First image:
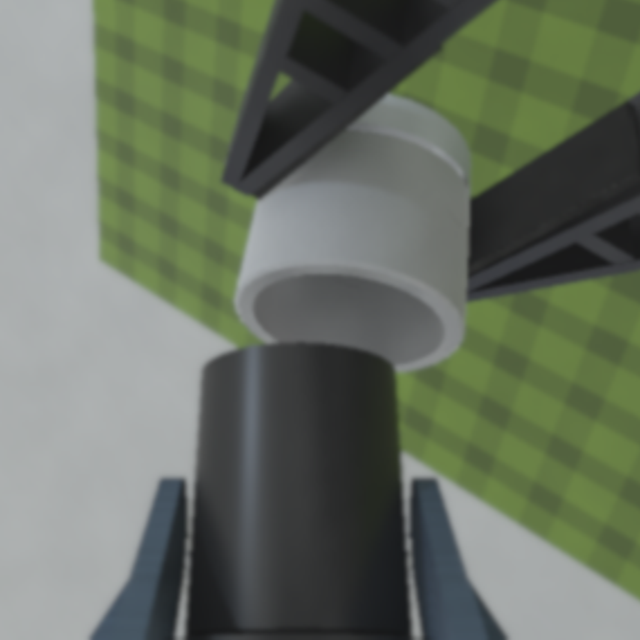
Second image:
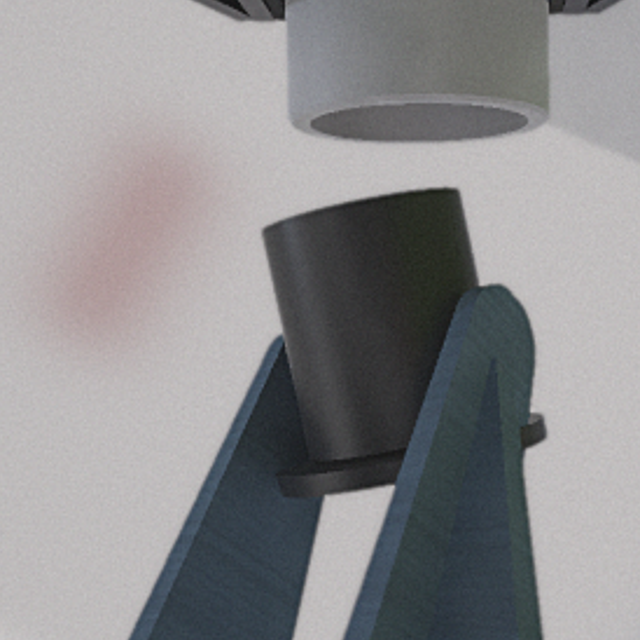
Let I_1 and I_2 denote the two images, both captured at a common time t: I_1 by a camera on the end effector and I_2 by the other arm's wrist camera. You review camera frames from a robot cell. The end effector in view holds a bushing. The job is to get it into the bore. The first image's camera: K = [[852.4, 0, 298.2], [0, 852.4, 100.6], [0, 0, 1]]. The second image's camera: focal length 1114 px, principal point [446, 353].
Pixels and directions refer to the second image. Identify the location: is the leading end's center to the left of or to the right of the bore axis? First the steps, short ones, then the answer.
Leading end at [361, 211], bore at [419, 124]
Gap along the axis ≈ 8.4 mm
Pushed straight in, it lands at [359, 123]
Its miss has a component of 60.2 px to the left
Scale that way ≈ 10.35 px/mm
Offset = 60.2 / 10.35 = 5.8 mm
So: Left
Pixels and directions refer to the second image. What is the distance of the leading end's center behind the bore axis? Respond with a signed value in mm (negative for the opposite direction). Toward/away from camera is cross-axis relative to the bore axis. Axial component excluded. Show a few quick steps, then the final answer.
The second image: leading end at [361, 211], bore at [419, 124]
The first image: leading end at [298, 375], bore at [347, 323]
Let g be the gap along the axis, d the offset away from the second image's camera, and s the offset to the right in the second image
s ≈ -5.8 mm
In the second image it looks 8.1 mm out along the axis: 0.99 g + 0.17 d = 8.1
In the first image it looks -4.1 mm across the axis (right is positive): -0.59 d + 0.81 s = -4.1
Solving: g = 8.4 mm, d = -1.0 mm
So: -1.0
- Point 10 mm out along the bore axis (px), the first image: [335, 413]
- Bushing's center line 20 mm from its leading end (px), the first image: [298, 606]
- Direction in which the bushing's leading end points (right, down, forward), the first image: [0.00, -0.82, 0.57]
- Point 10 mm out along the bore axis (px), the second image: [421, 228]
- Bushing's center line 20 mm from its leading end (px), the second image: [404, 415]
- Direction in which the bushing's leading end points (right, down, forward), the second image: [-0.21, -0.98, -0.02]
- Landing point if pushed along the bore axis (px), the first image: [311, 299]
